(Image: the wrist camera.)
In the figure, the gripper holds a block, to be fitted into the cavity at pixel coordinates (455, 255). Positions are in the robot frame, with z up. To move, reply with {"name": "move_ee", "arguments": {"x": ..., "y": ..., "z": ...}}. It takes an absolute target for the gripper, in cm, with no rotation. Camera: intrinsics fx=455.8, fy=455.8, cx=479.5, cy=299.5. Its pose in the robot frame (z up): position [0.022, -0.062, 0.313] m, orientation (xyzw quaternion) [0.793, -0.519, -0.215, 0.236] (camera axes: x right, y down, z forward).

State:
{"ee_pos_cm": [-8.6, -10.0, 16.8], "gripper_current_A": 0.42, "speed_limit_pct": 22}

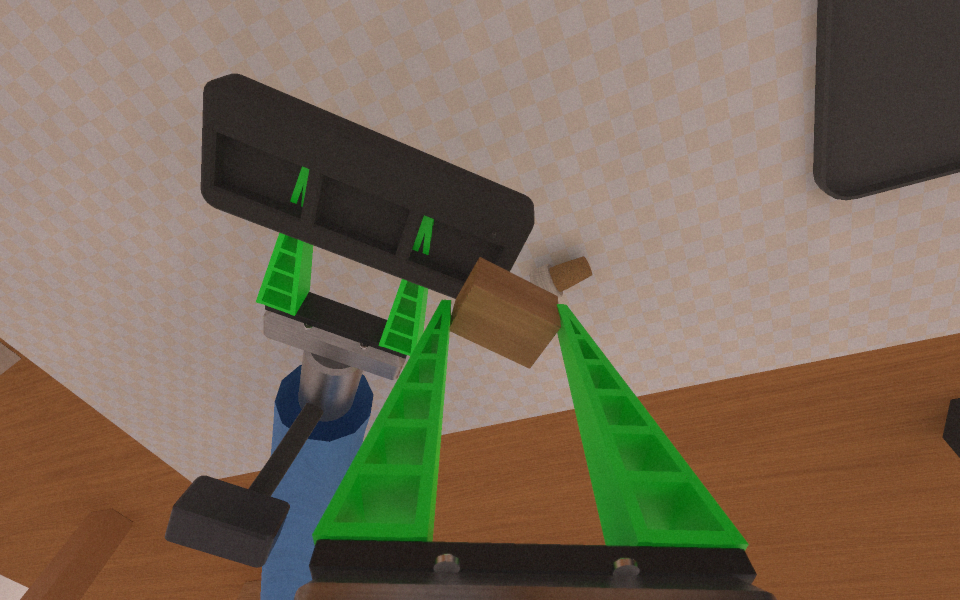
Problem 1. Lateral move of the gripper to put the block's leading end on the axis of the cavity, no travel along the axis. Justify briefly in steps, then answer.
Now at [-8.6, -10.0, 16.8]
Move by [-0.1, 2.6, 0.0]
x: -8.6 - 0.1 = -8.7
y: -10.0 + 2.6 = -7.4
z: 16.8 + 0.0 = 16.8
=> {"name": "move_ee", "arguments": {"x": -8.7, "y": -7.4, "z": 16.8}}
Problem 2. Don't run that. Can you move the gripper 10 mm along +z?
{"name": "move_ee", "arguments": {"x": -8.6, "y": -10.0, "z": 17.8}}
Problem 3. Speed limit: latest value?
22%
